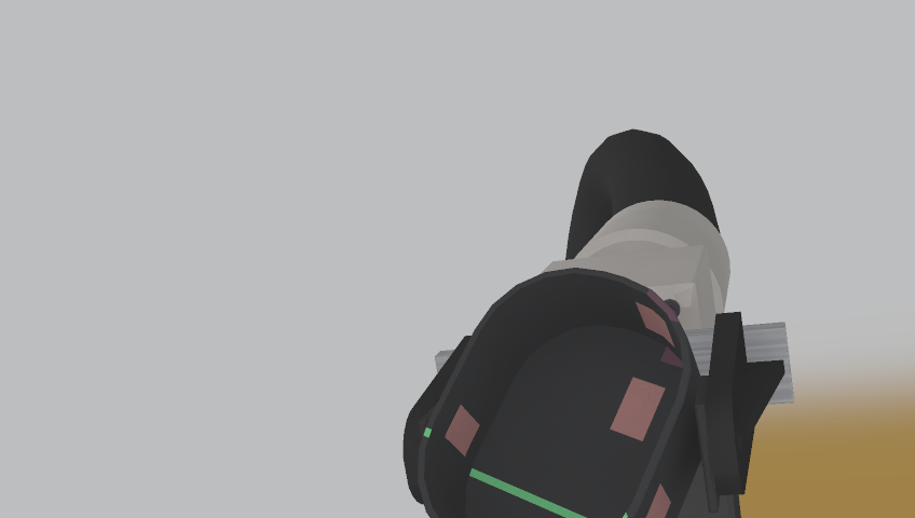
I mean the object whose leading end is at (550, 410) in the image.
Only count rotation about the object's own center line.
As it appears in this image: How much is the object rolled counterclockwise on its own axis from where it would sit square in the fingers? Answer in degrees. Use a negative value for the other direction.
-24.1

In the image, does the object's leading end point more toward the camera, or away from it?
Toward
